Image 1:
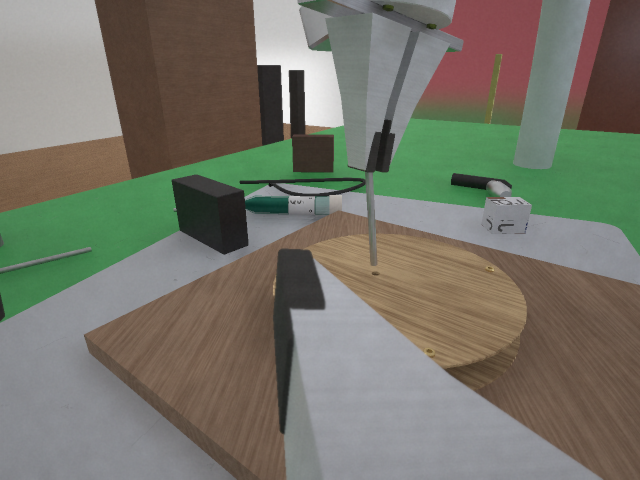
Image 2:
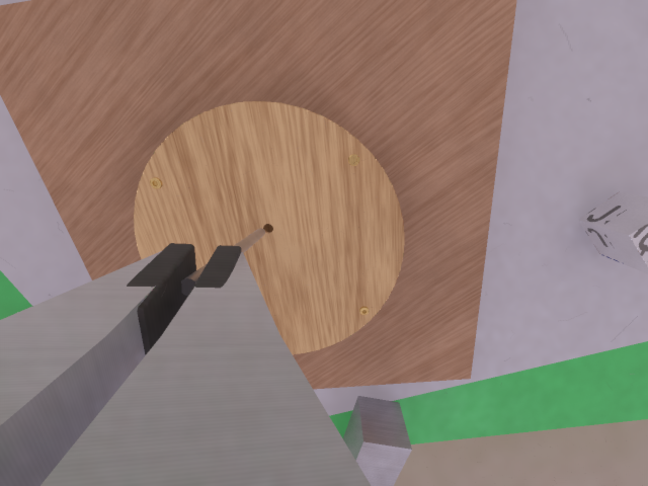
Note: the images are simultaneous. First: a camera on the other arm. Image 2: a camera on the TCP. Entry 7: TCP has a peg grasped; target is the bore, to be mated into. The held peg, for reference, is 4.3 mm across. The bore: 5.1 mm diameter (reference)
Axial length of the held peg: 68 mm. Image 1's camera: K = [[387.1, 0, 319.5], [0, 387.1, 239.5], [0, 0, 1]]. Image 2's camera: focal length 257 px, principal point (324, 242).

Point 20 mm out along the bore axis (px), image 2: (258, 242)
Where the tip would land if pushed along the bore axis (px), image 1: (373, 274)
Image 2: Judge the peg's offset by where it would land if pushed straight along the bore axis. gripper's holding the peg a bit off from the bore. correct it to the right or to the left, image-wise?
to the right
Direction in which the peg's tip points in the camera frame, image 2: [0.00, -0.22, 0.97]
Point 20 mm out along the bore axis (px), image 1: (377, 243)
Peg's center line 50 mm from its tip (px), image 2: (220, 263)
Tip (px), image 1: (374, 264)
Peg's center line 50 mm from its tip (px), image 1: (369, 181)
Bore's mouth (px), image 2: (268, 228)
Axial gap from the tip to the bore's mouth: 6.8 mm
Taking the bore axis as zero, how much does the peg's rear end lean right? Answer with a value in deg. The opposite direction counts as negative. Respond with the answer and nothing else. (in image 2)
1
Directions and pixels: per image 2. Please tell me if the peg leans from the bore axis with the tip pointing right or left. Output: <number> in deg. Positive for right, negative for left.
-1
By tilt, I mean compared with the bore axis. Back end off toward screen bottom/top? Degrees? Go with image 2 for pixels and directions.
Toward screen top, 8°
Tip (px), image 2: (260, 232)
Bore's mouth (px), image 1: (375, 273)
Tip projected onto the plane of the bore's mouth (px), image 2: (264, 228)
